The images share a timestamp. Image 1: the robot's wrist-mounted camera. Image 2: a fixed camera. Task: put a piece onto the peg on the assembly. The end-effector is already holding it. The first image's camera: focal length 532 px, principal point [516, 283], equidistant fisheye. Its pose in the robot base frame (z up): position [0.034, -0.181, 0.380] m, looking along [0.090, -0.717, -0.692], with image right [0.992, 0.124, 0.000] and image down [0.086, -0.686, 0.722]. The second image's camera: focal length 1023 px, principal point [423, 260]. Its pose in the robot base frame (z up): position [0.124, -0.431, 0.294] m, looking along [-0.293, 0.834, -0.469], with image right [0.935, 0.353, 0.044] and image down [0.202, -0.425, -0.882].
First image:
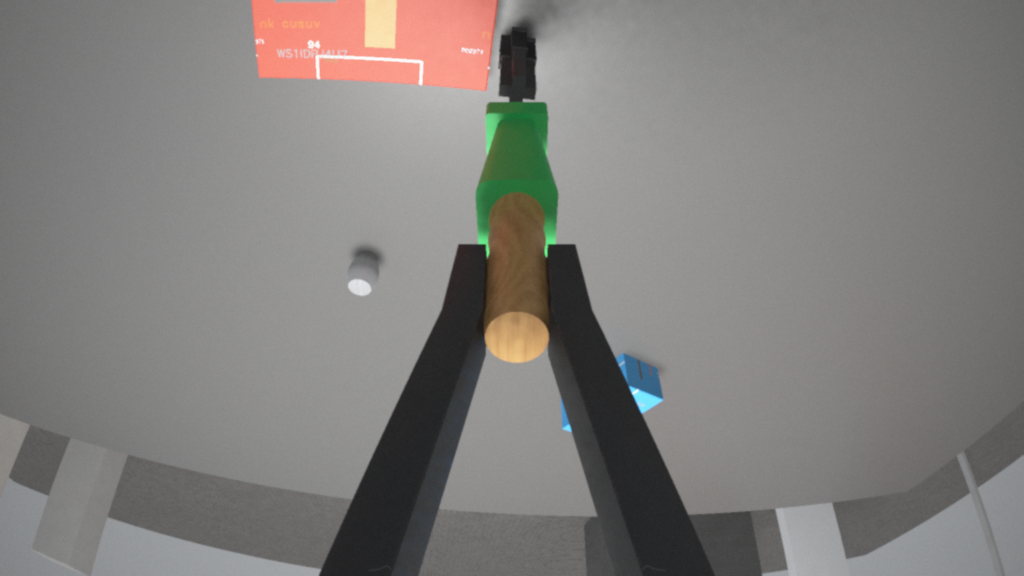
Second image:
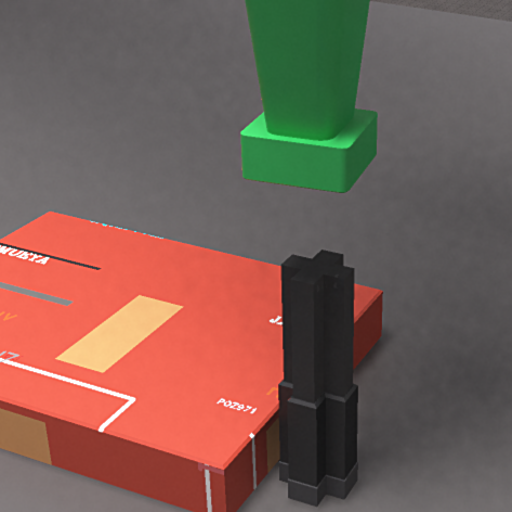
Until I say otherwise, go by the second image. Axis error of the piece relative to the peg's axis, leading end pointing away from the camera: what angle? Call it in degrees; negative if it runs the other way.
0
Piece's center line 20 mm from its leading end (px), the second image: [310, 61]
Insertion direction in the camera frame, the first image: [0.00, -0.72, 0.69]
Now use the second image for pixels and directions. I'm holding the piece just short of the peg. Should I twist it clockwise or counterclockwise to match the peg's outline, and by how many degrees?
Clockwise, 7 degrees.
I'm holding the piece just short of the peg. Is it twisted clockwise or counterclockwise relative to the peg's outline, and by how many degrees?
Counterclockwise, 7 degrees.
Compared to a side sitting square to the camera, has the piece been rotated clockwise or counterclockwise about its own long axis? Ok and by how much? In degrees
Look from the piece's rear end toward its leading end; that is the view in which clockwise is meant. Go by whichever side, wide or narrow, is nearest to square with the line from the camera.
Clockwise, 19 degrees
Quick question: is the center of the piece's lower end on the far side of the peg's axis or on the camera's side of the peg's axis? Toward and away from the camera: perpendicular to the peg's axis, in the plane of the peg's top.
Camera's side
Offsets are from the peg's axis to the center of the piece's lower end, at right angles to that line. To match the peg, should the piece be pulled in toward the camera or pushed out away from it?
Pushed out
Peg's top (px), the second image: [317, 266]
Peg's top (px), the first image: [517, 92]
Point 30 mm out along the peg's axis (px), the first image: [517, 131]
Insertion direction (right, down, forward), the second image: [-0.04, 0.88, 0.47]
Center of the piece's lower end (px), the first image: [516, 127]
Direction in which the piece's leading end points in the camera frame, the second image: [-0.04, 0.88, 0.47]
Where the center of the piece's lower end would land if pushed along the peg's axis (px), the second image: [312, 272]
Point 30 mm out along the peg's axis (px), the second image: [317, 123]
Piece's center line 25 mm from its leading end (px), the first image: [516, 167]
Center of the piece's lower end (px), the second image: [311, 166]
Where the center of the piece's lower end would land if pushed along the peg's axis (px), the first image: [516, 98]
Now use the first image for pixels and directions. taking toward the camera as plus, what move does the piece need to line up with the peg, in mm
+2.6 mm
